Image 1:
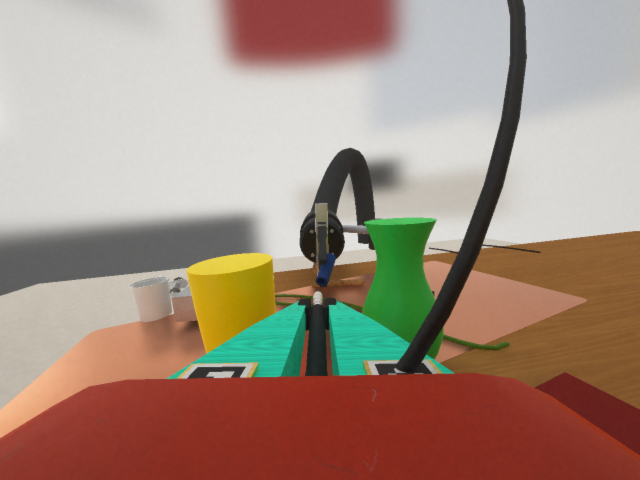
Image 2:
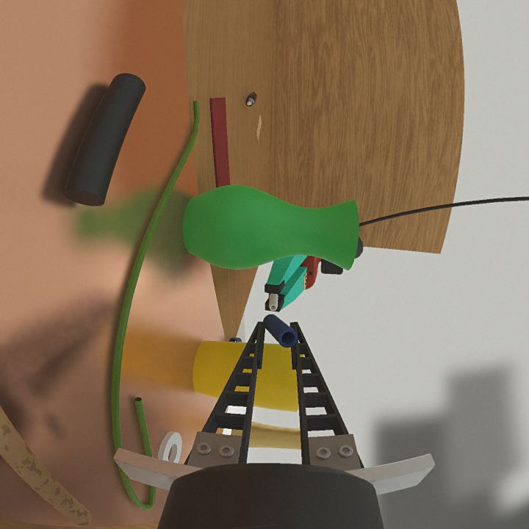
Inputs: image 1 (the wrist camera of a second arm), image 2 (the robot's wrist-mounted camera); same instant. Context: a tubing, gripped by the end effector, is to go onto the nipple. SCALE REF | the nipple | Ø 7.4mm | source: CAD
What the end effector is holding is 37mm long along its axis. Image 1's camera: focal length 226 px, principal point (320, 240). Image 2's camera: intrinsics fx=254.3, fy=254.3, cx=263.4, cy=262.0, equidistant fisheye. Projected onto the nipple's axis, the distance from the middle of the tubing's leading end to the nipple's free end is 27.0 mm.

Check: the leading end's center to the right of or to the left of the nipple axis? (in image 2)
left

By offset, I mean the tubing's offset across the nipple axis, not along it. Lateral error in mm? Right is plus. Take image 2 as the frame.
-1 mm

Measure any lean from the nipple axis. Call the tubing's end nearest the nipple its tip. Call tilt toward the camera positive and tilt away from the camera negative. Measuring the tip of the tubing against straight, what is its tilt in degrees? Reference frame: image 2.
-16°

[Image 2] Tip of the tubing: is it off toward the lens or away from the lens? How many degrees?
Away from the lens, 16°

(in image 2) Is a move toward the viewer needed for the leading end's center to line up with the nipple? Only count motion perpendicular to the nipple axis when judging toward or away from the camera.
no

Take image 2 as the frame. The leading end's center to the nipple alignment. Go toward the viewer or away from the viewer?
away

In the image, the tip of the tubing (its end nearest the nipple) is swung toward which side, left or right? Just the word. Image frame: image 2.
left

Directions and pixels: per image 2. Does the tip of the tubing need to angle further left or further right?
Further right

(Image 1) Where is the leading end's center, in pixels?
(321, 281)

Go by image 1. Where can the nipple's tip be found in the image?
(318, 294)

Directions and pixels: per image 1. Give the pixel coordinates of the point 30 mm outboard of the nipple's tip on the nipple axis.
(318, 279)

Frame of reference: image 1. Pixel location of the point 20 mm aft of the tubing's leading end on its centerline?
(326, 268)

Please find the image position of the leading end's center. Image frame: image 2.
(270, 321)

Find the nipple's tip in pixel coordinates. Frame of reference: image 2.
(273, 307)

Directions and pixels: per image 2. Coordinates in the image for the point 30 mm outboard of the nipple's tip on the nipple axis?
(272, 327)

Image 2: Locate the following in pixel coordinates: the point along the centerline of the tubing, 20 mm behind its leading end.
(279, 329)

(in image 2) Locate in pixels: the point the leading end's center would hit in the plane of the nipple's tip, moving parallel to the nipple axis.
(271, 304)

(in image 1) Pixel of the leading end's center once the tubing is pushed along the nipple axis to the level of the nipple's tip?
(321, 296)

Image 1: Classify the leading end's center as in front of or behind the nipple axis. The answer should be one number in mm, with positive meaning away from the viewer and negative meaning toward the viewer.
1
